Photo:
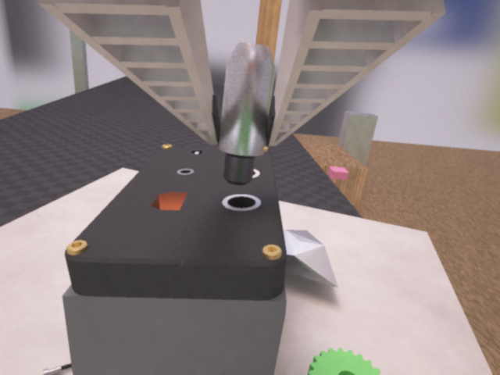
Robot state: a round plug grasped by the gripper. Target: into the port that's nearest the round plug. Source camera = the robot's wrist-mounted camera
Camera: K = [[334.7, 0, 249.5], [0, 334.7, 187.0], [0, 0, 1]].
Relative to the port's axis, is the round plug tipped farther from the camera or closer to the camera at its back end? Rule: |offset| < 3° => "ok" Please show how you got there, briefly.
If it were straight, the round plug would be seen about 68° from end-on
It's seen about 73° from end-on
Its back end leans 73 - 68 = 5° farther from the camera, so its leading end points closer to the camera
Answer: Farther
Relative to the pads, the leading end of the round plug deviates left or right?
Left
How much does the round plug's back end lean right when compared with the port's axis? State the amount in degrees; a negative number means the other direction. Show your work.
Leading end at x=237, y=182
50 mm back along its center line: x=251, y=59
If it were straight, that would be at x=237, y=58
The difference has a component of 14.1 px right
At about 2.62 px/mm, that's 14.1 / 2.62 = 5.4 mm
Its back end leans asin(5.4 / 50) = 6° that way, so its leading end points left
Answer: 6
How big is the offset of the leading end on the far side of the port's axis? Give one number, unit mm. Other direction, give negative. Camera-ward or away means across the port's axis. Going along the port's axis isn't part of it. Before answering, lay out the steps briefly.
Leading end at x=237, y=182, port at x=241, y=202
Gap along the axis ≈ 11.4 mm
Pushed straight in, it lands at x=237, y=205
Its miss has a component of 3.8 px closer to the camera
Scale that way ≈ 0.95 px/mm
Offset = 3.8 / 0.95 = 4.0 mm
Answer: -4.0
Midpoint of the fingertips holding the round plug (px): x=243, y=136
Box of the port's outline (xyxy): [227, 196, 255, 208]
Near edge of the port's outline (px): x=241, y=208
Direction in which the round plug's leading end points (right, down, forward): [-0.12, 0.95, 0.30]
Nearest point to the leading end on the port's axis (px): x=241, y=178
